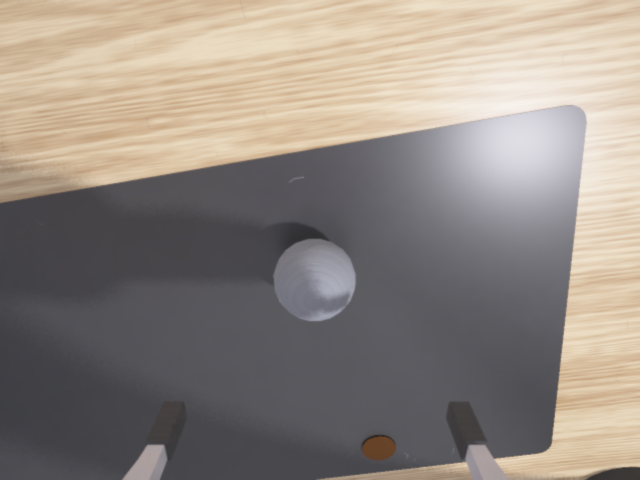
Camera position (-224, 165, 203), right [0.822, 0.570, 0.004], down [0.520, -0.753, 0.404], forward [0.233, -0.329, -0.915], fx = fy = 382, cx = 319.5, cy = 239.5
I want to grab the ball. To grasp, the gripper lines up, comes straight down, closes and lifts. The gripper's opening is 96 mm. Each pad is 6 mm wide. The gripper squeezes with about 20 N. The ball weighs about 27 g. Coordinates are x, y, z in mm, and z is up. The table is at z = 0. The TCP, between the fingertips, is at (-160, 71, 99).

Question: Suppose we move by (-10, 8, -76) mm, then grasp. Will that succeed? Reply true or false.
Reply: true

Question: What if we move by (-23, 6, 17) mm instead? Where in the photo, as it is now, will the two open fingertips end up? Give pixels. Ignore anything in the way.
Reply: (108, 410) and (419, 411)

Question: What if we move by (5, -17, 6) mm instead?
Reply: (171, 456) and (429, 456)

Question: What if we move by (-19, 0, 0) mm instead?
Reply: (136, 386) and (406, 387)
